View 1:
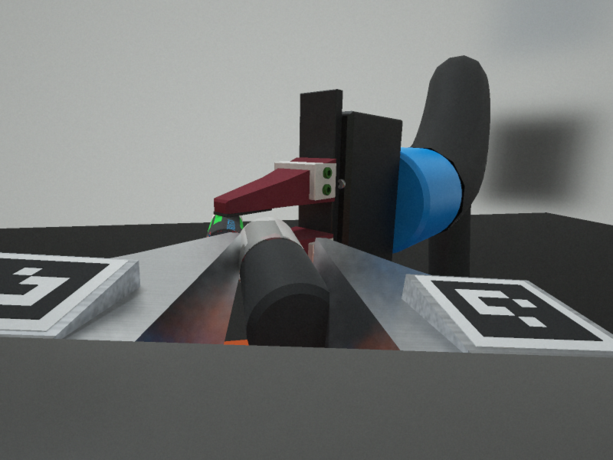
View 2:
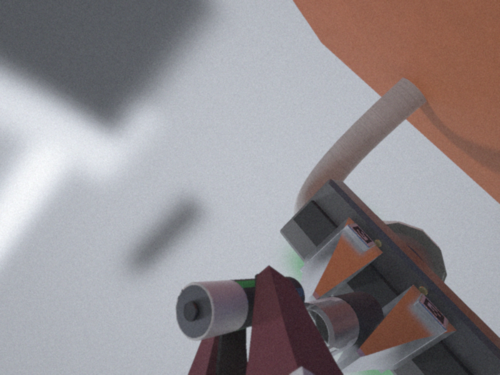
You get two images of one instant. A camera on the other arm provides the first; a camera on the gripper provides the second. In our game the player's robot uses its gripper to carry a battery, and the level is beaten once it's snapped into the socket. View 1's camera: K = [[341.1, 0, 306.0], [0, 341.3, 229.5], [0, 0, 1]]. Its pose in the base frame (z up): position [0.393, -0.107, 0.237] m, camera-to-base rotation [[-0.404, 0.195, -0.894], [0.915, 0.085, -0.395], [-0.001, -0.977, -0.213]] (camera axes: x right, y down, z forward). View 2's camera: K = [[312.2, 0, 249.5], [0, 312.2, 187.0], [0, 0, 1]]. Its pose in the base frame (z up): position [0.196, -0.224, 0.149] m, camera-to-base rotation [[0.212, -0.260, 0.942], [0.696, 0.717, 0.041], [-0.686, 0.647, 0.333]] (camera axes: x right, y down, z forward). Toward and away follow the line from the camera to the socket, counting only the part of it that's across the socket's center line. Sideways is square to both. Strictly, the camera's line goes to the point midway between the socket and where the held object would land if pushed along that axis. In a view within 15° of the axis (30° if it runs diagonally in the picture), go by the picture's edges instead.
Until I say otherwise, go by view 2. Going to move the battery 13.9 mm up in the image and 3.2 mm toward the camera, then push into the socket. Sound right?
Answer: No. That move goes the wrong way. Swing the battery's tail end 4° away from the camera, pivoting on its leading end. Shift the battery 13.9 mm down in the image and 3.2 mm toward the camera. Then slide it straight in.
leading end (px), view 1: (224, 249)
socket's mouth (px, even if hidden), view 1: (266, 245)
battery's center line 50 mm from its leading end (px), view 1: (227, 220)
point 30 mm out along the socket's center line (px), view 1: (258, 221)
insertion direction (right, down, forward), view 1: [0.23, 0.30, -0.93]
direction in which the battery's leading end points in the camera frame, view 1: [0.20, 0.23, -0.95]
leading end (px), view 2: (288, 295)
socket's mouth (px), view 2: (308, 332)
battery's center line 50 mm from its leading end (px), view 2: (193, 310)
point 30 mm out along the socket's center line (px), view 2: (256, 350)
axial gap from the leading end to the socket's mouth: 1.5 mm
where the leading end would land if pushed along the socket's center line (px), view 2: (290, 295)
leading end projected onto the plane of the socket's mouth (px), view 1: (224, 250)
